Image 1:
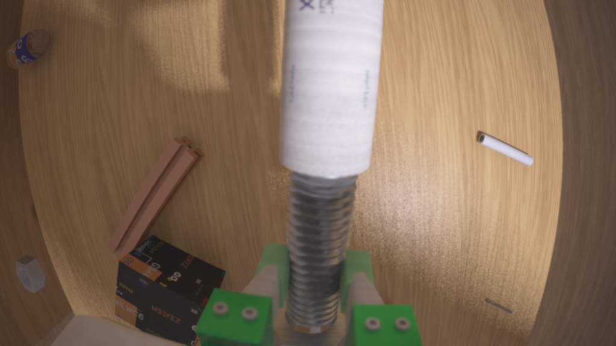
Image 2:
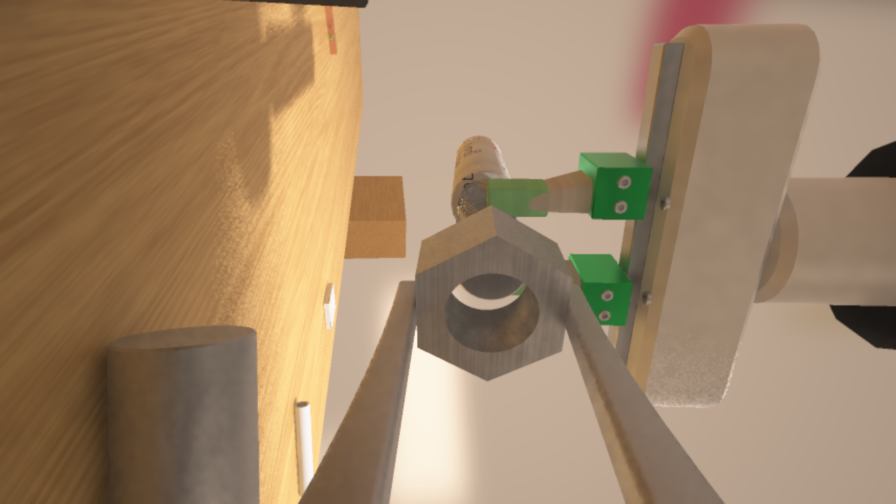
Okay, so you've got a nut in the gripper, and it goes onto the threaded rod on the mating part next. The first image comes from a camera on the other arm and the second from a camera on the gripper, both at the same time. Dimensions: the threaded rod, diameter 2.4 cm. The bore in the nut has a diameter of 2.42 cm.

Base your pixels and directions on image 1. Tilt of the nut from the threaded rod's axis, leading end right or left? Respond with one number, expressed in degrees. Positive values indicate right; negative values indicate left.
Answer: -3.7
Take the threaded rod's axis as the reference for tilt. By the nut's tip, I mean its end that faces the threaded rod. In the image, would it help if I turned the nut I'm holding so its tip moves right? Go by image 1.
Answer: Yes
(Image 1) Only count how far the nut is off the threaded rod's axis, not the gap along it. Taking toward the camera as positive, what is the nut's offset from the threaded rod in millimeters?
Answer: -1.6 mm
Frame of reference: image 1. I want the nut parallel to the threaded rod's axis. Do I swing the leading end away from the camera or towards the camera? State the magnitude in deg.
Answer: 0.7 degrees towards
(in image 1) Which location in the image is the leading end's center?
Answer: (311, 313)
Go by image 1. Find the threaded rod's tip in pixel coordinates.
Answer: (311, 308)
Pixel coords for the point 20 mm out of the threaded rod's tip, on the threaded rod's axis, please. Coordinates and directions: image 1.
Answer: (309, 335)
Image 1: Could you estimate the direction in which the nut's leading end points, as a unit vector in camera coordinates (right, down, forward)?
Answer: [-0.01, -0.94, -0.33]
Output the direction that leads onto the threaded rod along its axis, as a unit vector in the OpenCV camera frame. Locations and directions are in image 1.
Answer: [0.05, -0.94, -0.34]
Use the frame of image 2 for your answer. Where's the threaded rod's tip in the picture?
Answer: (491, 268)
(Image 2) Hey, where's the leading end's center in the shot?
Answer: (487, 275)
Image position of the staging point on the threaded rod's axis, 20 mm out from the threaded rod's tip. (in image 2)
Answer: (495, 300)
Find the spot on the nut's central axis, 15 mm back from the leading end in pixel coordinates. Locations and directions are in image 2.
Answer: (490, 303)
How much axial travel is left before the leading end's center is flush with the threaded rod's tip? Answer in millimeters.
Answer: 5.2 mm
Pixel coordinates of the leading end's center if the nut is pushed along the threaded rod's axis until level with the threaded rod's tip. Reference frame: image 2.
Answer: (486, 267)
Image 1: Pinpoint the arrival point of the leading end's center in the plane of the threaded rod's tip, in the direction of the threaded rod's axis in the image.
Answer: (311, 306)
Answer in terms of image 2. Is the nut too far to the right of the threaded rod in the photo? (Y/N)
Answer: N
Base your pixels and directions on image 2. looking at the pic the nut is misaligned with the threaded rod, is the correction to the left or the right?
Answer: to the right
